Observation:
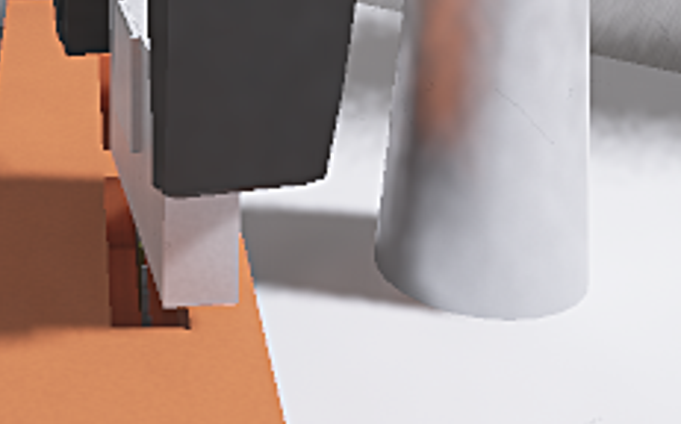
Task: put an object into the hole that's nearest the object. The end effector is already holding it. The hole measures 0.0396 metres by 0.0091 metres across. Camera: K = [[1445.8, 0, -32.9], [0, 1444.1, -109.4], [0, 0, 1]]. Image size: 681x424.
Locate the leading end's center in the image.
(167, 221)
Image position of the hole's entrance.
(142, 244)
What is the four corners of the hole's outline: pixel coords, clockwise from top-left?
(103, 176), (168, 176), (190, 329), (110, 328)
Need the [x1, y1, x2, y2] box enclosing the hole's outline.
[103, 176, 190, 329]
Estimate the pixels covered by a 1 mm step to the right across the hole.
7.9
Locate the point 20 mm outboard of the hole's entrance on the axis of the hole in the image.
(142, 99)
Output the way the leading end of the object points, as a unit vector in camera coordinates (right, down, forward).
[0.03, 0.96, 0.29]
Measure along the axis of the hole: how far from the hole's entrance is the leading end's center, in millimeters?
4 mm
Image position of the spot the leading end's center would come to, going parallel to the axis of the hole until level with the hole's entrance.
(167, 249)
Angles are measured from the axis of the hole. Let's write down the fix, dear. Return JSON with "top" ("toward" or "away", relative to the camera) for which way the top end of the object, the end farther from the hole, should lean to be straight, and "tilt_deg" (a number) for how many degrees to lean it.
{"top": "away", "tilt_deg": 2}
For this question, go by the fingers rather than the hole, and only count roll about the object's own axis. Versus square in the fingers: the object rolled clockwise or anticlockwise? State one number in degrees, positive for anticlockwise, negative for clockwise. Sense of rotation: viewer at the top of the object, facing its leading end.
-6
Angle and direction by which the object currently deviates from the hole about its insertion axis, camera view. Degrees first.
7° counterclockwise
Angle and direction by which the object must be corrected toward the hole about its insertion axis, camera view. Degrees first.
7° clockwise
